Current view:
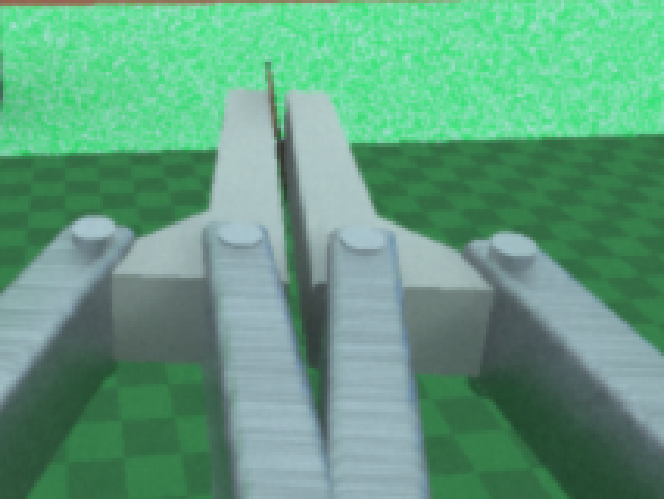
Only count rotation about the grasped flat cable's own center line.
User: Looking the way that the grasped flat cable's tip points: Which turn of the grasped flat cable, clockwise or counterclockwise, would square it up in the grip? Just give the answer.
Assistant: Clockwise
